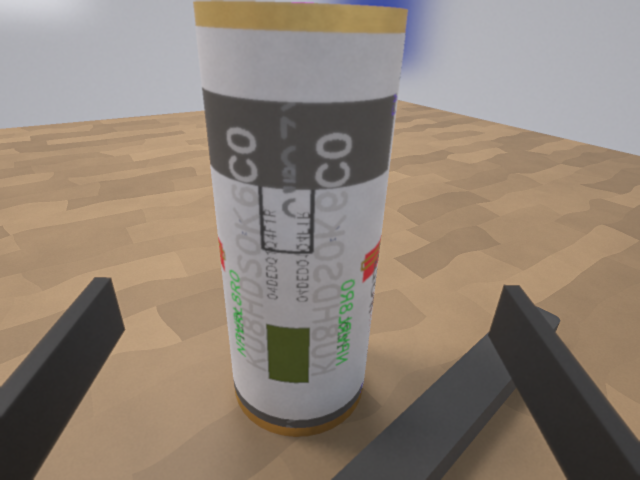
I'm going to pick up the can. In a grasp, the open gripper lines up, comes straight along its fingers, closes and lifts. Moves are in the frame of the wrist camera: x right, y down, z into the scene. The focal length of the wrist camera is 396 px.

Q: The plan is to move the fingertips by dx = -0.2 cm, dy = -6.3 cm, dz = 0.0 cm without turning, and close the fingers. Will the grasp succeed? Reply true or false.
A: true

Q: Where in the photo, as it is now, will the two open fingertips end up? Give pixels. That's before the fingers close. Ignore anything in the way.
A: (113, 55) and (488, 67)
